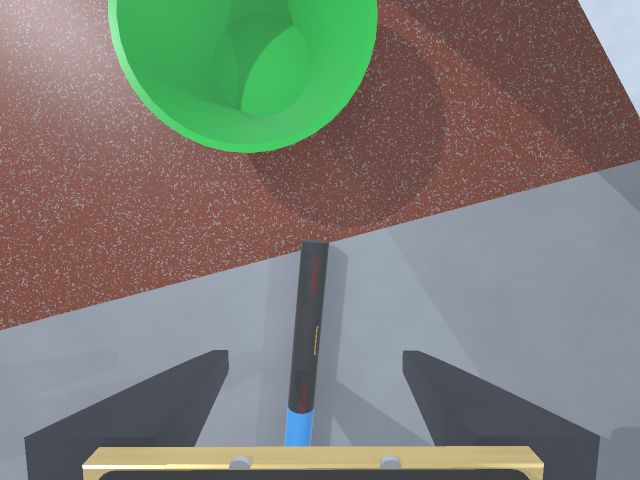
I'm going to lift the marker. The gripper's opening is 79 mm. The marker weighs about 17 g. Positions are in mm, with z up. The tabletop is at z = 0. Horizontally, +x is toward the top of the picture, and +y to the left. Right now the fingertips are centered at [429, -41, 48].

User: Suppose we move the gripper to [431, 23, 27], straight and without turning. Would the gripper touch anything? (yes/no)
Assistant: no

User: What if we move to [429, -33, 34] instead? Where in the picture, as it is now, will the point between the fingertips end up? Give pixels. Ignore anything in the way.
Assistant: [299, 346]

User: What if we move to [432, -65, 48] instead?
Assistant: [366, 353]
